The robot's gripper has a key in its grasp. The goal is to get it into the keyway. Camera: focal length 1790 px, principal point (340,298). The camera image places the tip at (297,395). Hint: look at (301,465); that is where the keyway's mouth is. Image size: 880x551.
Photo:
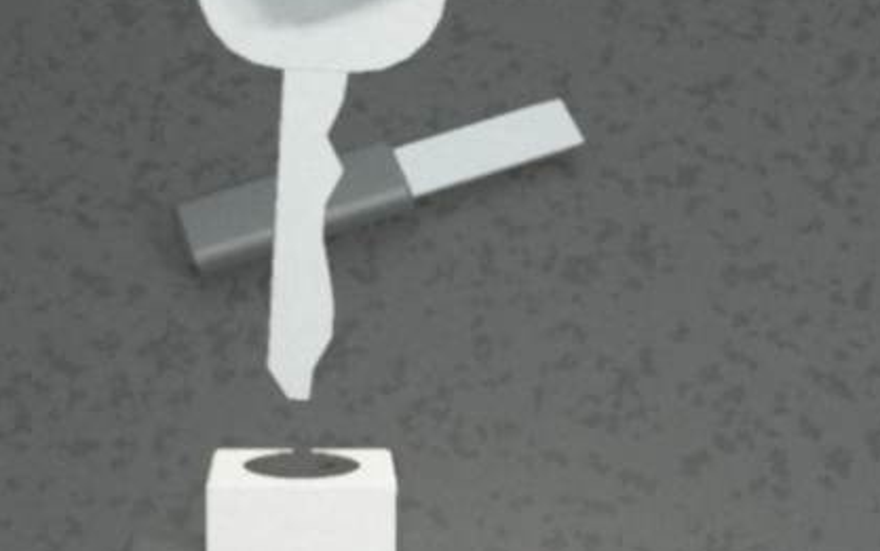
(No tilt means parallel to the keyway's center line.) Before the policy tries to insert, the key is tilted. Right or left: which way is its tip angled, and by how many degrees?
Left, 3 degrees

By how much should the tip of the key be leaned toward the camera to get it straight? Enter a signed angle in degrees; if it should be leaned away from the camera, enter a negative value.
4°

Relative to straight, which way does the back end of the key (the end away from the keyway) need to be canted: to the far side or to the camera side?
Far side

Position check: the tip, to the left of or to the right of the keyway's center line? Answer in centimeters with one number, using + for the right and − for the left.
0.0

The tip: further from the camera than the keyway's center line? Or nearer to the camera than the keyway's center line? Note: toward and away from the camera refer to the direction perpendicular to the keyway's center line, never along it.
nearer

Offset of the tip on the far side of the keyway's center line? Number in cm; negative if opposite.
-0.5
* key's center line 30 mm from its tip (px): (315,86)
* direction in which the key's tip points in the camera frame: [-0.06, 0.97, 0.21]
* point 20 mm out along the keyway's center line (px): (301,268)
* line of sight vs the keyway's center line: 76°
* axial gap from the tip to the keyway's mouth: 0.8 cm
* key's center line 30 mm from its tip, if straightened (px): (297,84)
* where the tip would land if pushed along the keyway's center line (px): (297,478)
